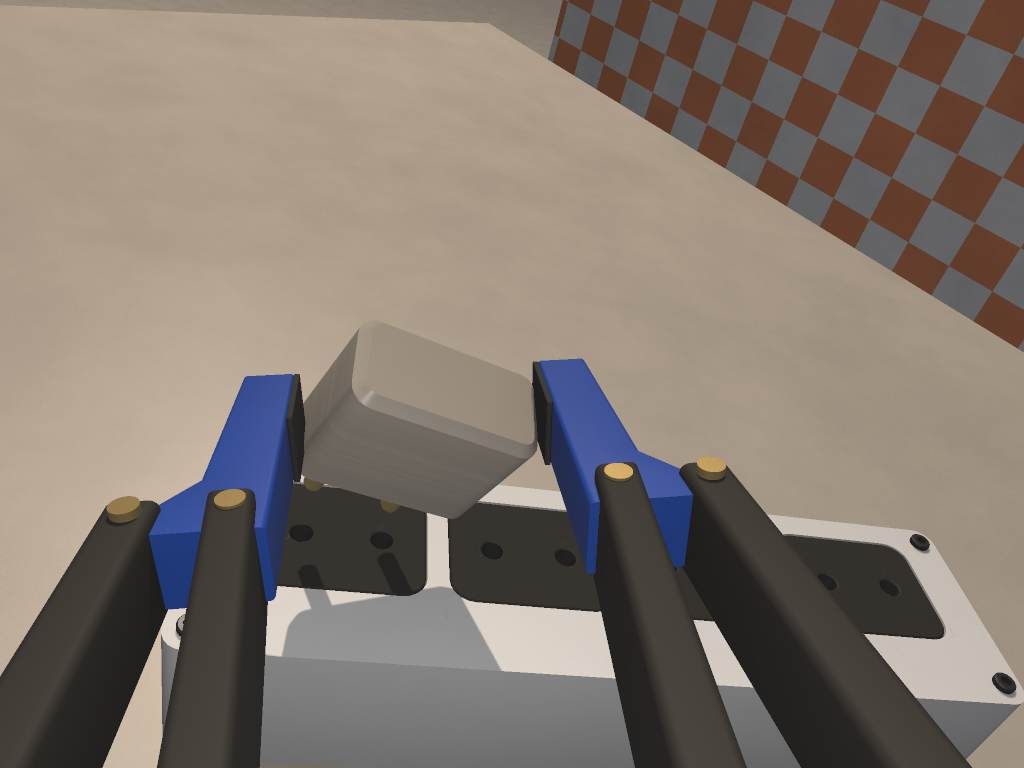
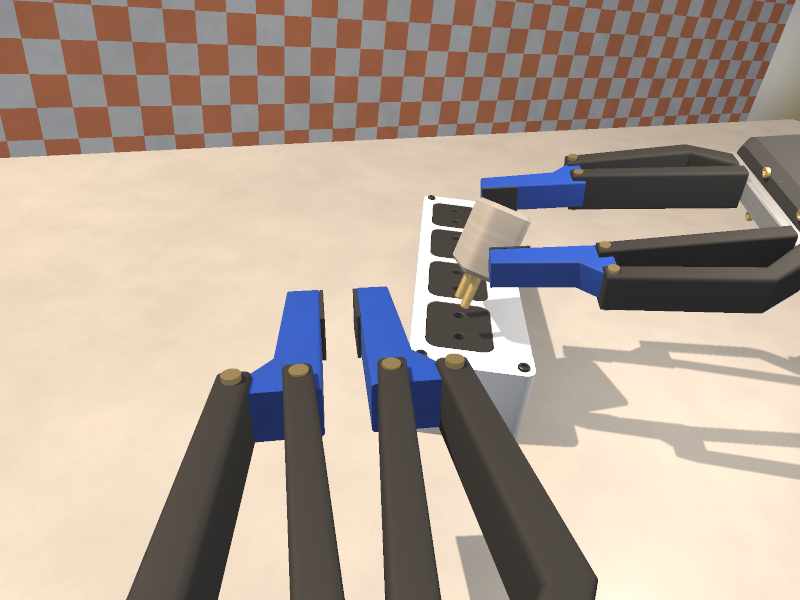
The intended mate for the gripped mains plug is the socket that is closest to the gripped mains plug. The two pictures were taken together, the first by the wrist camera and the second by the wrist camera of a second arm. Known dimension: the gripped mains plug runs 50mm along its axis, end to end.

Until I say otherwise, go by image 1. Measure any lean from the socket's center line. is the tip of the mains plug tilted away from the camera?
yes

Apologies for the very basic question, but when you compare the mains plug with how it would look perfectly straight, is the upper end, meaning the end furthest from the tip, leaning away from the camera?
No

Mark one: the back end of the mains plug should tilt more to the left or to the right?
left

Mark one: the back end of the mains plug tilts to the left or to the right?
right

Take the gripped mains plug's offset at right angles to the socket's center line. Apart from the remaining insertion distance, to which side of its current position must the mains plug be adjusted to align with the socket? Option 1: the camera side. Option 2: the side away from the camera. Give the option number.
1

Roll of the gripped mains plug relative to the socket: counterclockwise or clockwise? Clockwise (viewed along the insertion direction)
Counterclockwise
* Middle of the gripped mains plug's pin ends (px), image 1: [350, 494]
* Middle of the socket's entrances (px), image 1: [342, 535]
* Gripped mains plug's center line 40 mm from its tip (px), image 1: [431, 409]
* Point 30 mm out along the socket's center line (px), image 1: [357, 442]
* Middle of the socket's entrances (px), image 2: [459, 325]
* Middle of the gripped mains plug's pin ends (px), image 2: [460, 302]
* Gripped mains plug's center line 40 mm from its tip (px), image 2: [495, 226]
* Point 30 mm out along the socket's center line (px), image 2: [469, 272]
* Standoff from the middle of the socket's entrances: 12.8 mm
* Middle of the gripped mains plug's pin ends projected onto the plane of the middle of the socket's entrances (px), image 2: [456, 324]
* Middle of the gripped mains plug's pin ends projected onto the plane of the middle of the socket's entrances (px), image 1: [344, 532]

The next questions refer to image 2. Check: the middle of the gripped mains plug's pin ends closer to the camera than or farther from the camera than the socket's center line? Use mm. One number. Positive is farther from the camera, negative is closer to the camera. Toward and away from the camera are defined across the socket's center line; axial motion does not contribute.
+0.3
